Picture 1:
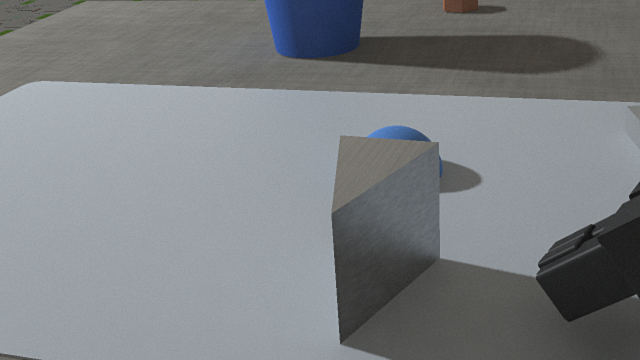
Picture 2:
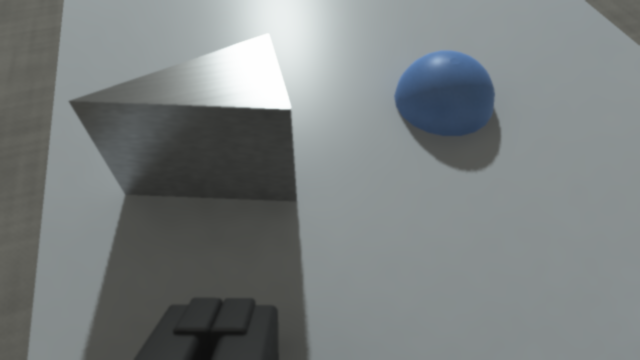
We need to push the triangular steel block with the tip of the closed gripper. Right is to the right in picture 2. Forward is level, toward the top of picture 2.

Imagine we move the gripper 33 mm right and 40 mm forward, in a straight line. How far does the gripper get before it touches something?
All the way

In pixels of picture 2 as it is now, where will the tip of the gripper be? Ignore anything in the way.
(347, 200)

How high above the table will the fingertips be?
14 mm
